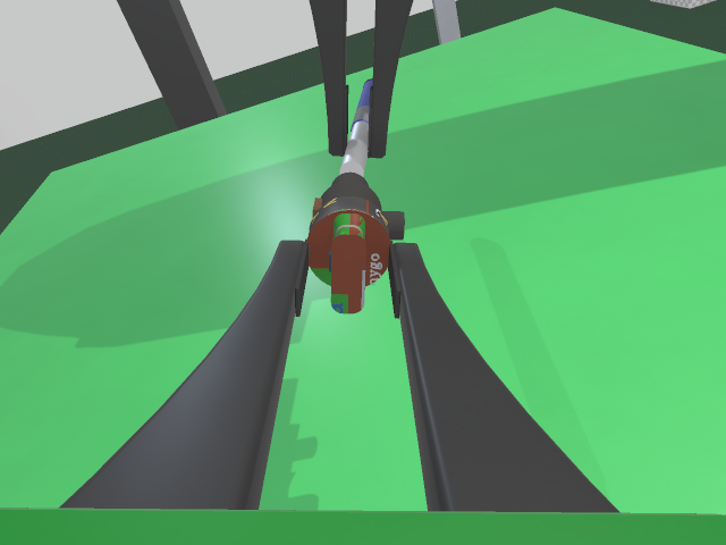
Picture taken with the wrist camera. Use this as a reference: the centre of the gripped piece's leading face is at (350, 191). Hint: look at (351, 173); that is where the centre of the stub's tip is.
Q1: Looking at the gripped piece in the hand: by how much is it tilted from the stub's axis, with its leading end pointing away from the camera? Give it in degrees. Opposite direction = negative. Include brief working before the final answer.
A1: If it were straight, the gripped piece would be seen about 22° from end-on
It's seen about 17° from end-on
Its rear end leans 22 - 17 = 5° closer to the camera, so its leading end points farther from the camera
Answer: 5
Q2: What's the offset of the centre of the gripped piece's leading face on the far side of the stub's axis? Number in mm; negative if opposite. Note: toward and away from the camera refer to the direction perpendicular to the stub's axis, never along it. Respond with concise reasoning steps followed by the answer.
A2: Leading end at (350, 191), stub at (351, 173)
Gap along the axis ≈ 20.2 mm
Pushed straight on, it lands at (354, 170)
Its miss has a component of 3.0 px closer to the camera
Scale that way ≈ 2.58 px/mm
Offset = 3.0 / 2.58 = 1.2 mm
Answer: -1.2
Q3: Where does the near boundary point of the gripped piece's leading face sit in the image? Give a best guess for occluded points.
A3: (354, 172)
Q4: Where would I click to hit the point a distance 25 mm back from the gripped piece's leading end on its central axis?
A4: (349, 216)
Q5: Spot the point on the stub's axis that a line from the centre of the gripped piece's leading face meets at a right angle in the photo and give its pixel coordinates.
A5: (346, 193)
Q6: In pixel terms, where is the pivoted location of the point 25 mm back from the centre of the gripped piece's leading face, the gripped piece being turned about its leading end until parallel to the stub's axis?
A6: (342, 222)
